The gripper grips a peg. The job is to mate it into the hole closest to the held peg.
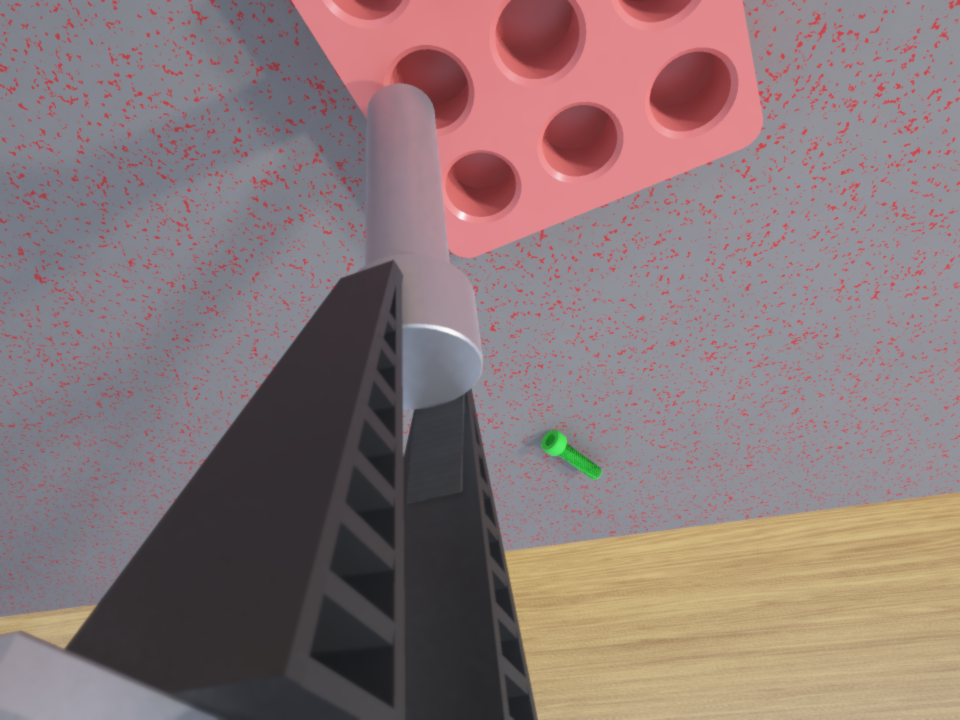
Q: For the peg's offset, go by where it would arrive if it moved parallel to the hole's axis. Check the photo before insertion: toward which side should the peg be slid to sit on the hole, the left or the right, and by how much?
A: The right, 8.1 mm
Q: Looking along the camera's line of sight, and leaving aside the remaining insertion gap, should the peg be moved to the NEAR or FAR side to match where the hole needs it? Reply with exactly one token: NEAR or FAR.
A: NEAR
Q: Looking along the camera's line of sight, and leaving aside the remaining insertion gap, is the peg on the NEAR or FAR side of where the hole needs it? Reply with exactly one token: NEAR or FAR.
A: FAR
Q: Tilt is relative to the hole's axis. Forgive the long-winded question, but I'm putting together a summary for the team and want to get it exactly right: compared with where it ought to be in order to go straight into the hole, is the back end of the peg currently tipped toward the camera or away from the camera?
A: Away
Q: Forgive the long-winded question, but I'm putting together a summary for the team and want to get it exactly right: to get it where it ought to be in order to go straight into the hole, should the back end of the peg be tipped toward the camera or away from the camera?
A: Toward
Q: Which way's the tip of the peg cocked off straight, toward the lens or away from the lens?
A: Toward
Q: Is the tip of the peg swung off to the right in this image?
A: No.
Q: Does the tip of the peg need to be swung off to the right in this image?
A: Yes.
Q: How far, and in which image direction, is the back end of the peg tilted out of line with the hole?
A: 8° to the right
